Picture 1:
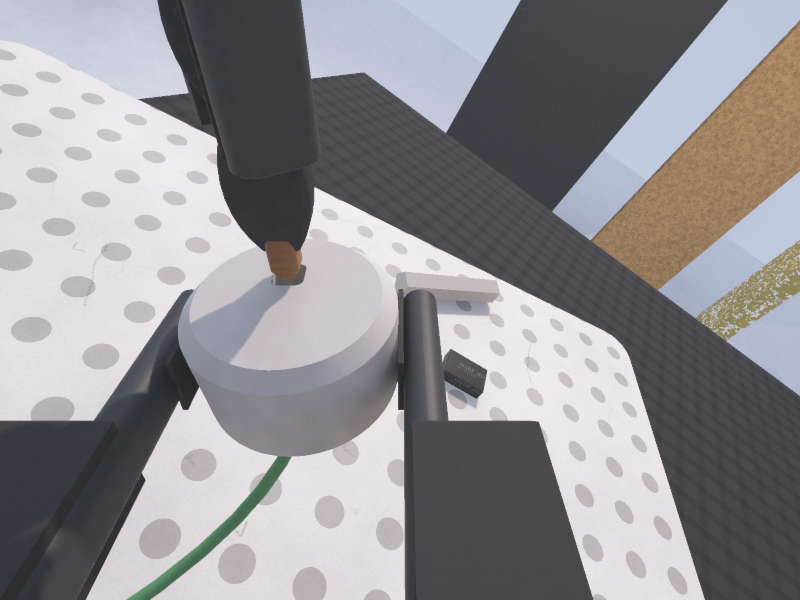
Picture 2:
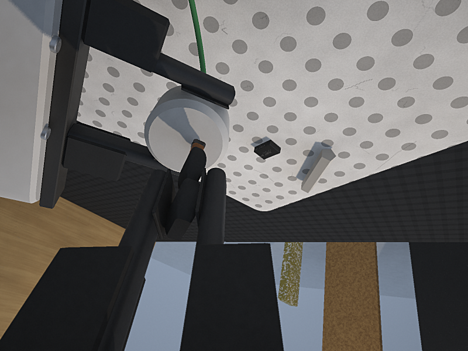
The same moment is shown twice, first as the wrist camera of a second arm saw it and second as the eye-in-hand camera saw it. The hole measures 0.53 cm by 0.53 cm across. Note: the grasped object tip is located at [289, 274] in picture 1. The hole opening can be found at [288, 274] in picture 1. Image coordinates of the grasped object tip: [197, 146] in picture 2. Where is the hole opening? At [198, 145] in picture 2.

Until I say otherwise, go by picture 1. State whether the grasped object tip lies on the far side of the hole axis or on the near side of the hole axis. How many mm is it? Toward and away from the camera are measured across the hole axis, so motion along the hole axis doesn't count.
near side, 0.1 mm

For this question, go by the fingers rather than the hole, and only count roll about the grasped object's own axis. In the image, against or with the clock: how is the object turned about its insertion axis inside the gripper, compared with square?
with the clock

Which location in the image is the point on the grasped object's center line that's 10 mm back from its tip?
[277, 223]

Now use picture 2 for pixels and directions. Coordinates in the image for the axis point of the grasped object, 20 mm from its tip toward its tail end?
[191, 175]

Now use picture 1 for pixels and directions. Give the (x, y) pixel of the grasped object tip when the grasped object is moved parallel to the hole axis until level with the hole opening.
[289, 274]

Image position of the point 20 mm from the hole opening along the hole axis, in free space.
[263, 162]

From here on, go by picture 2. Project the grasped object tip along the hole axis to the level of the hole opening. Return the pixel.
[197, 145]

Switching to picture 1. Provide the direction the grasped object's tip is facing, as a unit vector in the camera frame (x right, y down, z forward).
[0.00, 0.73, 0.69]

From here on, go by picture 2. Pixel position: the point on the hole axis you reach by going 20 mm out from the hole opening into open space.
[191, 174]

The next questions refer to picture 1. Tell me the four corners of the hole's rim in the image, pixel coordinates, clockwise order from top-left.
[276, 264], [307, 264], [302, 285], [269, 285]

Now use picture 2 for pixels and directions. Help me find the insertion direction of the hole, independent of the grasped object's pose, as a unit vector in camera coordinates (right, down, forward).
[0.01, -0.59, 0.81]
